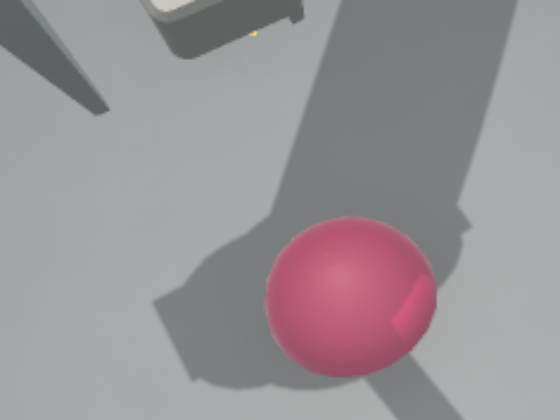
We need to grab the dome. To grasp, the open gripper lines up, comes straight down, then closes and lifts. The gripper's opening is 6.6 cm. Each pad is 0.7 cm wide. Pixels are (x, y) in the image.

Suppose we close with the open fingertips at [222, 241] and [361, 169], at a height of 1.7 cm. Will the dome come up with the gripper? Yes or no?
No
